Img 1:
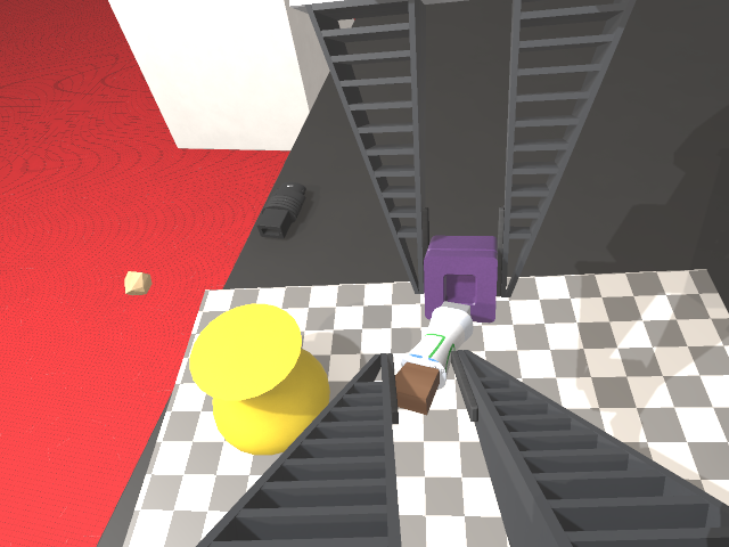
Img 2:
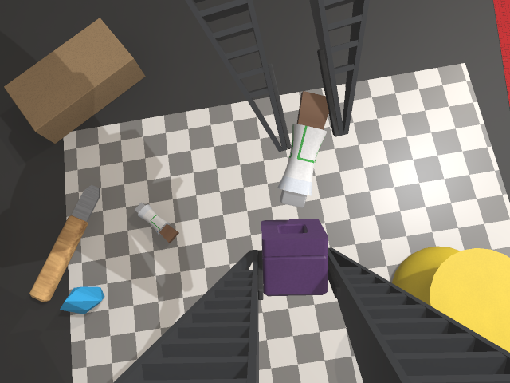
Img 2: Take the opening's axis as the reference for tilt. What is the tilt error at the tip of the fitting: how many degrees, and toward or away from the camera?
9° toward the camera
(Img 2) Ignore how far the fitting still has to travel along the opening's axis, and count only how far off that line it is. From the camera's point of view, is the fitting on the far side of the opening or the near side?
The far side
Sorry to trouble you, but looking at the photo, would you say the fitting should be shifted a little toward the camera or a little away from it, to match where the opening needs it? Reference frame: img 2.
toward
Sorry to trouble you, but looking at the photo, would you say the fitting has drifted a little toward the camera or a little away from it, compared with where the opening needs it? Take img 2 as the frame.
away
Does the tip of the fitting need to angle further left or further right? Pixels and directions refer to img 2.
Further right
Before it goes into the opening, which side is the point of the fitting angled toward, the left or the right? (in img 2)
It's angled toward the left.
